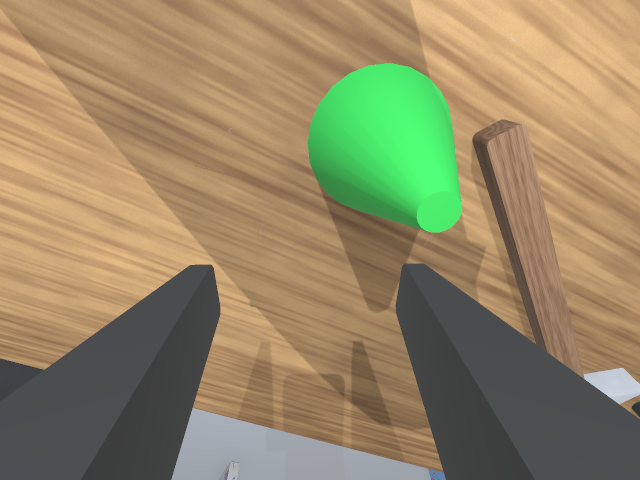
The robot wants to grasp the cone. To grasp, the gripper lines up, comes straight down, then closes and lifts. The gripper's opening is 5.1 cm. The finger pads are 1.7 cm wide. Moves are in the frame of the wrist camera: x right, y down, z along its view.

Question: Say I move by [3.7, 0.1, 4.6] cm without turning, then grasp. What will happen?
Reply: The fingers miss it, and close on air.

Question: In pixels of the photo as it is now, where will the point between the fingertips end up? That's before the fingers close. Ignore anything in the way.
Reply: [399, 272]

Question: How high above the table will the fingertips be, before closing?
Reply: 7.2 cm

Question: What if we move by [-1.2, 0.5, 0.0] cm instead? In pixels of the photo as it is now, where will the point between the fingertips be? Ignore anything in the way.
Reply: [265, 306]

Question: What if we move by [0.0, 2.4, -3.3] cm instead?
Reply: [302, 452]
